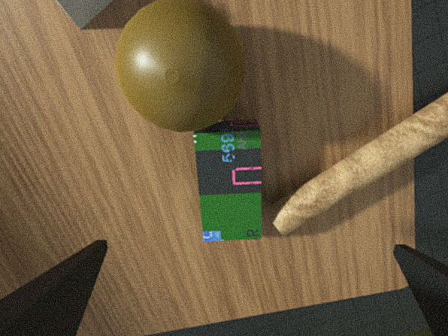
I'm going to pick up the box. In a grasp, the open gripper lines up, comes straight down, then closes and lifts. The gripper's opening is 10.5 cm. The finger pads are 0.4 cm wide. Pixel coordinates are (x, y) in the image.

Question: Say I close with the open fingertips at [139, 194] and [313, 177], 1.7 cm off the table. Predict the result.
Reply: It's held firmly, and lifts cleanly.
